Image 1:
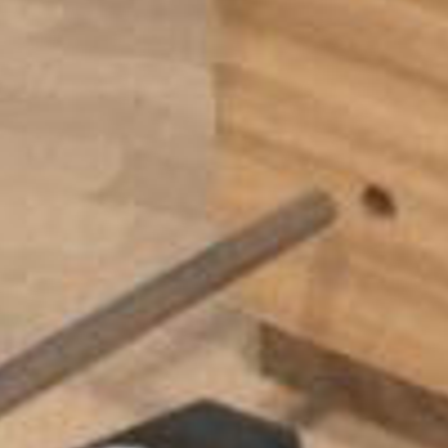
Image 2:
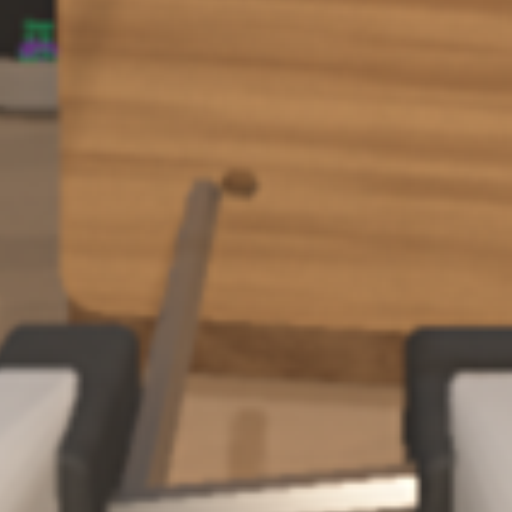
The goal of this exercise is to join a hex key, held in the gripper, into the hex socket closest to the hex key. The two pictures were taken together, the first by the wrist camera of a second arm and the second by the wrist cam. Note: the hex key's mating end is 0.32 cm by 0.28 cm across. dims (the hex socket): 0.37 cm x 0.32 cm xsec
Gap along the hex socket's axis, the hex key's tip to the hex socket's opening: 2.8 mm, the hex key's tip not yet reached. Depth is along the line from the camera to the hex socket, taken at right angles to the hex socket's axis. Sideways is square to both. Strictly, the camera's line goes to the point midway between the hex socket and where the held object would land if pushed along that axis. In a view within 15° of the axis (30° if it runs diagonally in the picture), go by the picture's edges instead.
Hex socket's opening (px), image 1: [378, 206]
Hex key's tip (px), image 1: [325, 205]
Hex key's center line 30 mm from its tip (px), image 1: [41, 367]
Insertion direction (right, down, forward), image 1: [0.54, -0.32, 0.78]
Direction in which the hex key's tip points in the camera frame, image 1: [0.55, -0.32, 0.77]
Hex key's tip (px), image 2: [205, 192]
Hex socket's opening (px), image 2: [239, 185]
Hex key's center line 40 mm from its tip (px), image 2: [153, 434]
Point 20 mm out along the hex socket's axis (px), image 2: [225, 283]
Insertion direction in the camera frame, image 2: [0.01, -0.44, 0.90]
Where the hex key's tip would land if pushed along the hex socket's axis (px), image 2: [207, 179]
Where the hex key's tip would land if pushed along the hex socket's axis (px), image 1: [348, 191]
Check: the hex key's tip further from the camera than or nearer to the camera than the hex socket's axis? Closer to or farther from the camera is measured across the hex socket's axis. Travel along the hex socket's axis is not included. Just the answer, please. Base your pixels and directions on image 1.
Further
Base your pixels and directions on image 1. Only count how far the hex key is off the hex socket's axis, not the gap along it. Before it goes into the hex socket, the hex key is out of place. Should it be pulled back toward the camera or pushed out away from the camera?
Pulled back
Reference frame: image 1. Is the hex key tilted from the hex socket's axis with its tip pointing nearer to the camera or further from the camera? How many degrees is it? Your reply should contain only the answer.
Nearer, 0.5°
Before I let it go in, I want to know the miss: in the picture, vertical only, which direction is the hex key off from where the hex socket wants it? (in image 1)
Up
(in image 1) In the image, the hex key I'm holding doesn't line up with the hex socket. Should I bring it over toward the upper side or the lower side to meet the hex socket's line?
lower
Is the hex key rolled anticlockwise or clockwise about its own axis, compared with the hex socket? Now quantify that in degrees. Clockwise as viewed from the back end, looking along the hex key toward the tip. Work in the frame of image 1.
Unclear from this view: probably between 4.0° clockwise and 30.0° anticlockwise. I'd look again from closer, or from another side.
